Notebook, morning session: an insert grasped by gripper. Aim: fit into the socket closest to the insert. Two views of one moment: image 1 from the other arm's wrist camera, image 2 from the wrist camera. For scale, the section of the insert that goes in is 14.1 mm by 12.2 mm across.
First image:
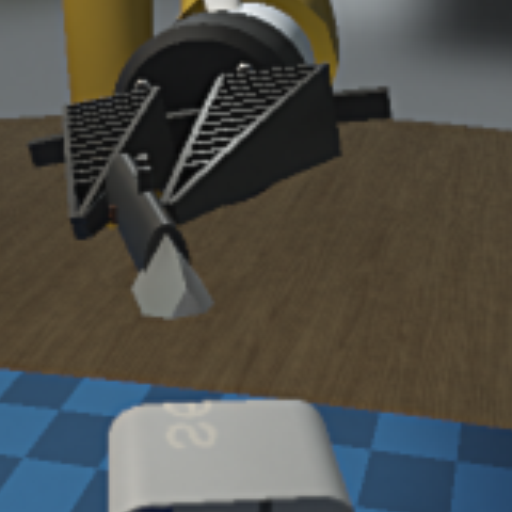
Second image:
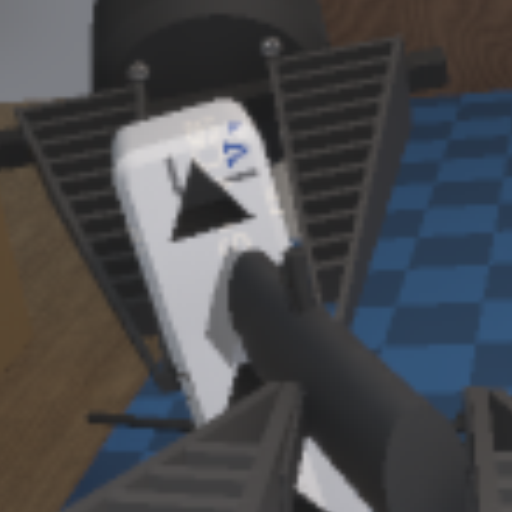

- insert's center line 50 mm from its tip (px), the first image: (136, 213)
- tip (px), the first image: (187, 306)
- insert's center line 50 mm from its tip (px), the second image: (361, 420)
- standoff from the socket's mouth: 43.5 mm
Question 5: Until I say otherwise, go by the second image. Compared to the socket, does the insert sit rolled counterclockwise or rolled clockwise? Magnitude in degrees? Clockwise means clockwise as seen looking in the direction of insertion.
clockwise, 3 degrees
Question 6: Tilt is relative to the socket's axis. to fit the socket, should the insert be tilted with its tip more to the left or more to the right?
right
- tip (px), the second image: (229, 278)
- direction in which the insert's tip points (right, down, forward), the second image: [-0.47, -0.14, 0.87]
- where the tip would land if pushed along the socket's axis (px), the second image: (201, 191)
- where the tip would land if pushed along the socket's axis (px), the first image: (208, 455)
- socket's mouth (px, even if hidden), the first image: (208, 472)
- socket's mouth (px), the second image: (205, 207)
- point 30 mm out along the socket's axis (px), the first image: (192, 359)
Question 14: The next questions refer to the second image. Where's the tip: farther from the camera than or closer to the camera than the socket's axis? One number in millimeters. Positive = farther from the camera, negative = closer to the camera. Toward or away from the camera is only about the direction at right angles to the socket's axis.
-3.1
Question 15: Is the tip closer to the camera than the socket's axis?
yes
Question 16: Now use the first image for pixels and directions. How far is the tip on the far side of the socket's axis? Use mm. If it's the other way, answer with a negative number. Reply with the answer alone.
-3.1
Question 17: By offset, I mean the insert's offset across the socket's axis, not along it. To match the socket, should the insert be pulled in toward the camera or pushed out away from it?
Pushed out
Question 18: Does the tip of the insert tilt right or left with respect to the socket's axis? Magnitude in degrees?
right, 10 degrees
